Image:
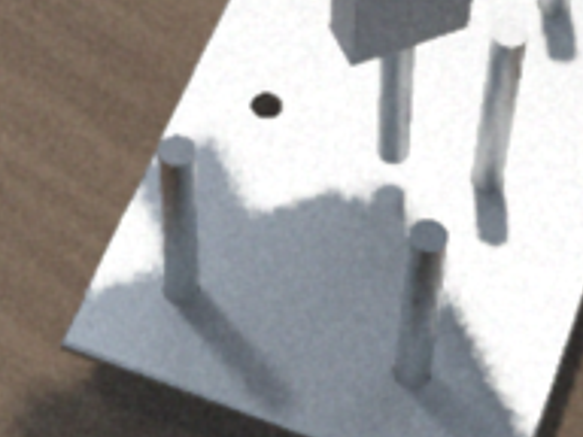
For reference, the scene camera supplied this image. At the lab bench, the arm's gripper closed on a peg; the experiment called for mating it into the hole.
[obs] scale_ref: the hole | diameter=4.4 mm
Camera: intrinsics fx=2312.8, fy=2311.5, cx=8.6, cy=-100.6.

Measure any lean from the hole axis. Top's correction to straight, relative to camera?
2° away from the camera.

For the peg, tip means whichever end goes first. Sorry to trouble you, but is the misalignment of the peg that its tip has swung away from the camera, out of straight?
Yes

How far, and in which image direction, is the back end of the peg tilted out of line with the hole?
2° to the left

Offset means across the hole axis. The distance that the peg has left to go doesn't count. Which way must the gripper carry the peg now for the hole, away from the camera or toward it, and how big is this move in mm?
Away from the camera, 10 mm.

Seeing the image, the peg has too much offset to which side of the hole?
The right
